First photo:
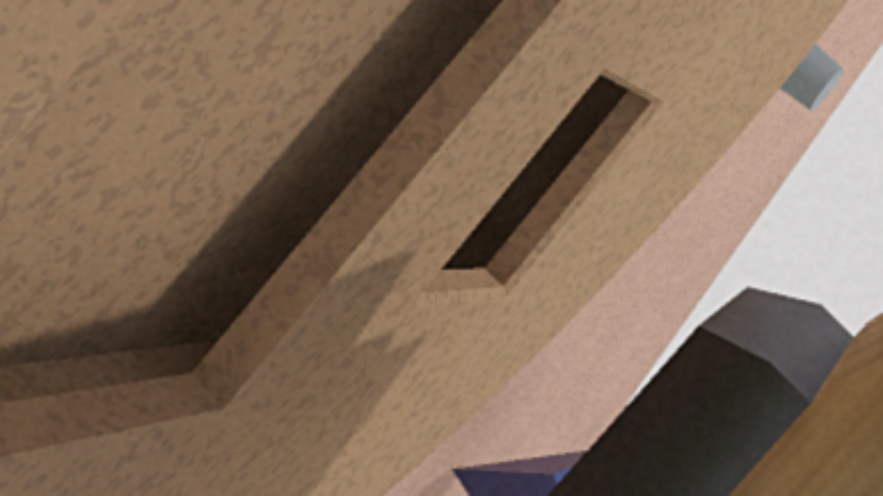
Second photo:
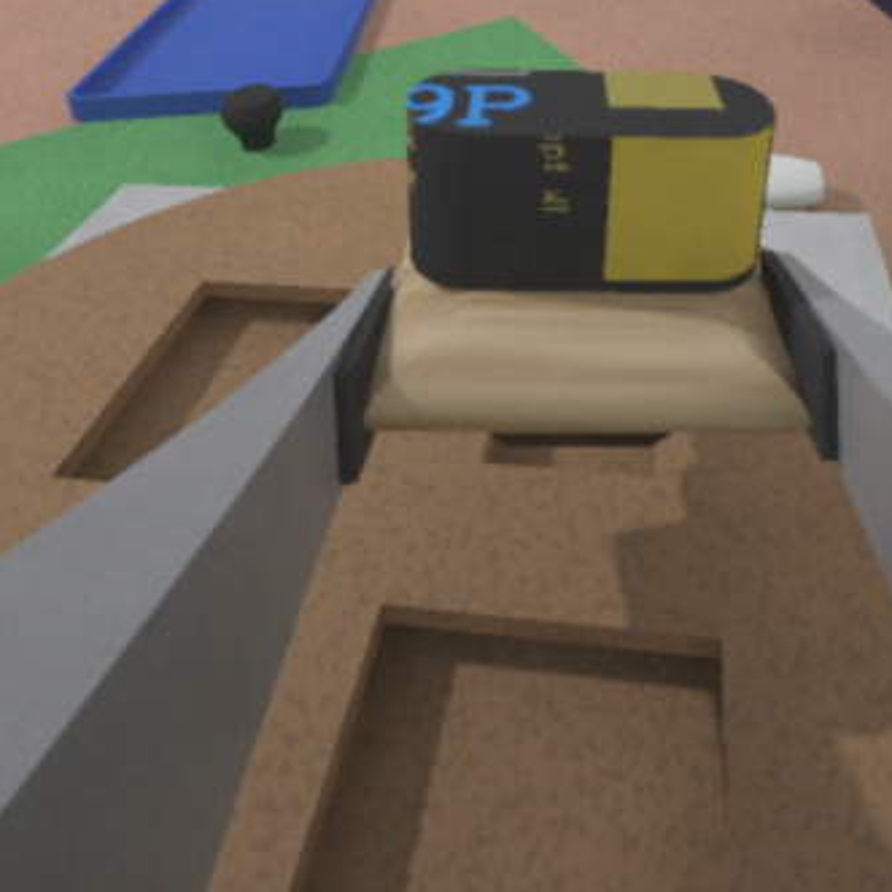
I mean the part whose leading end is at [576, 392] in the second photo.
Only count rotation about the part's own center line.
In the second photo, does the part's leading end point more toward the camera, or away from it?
away

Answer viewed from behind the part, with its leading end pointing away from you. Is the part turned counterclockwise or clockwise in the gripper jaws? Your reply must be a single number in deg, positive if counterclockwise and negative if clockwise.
1
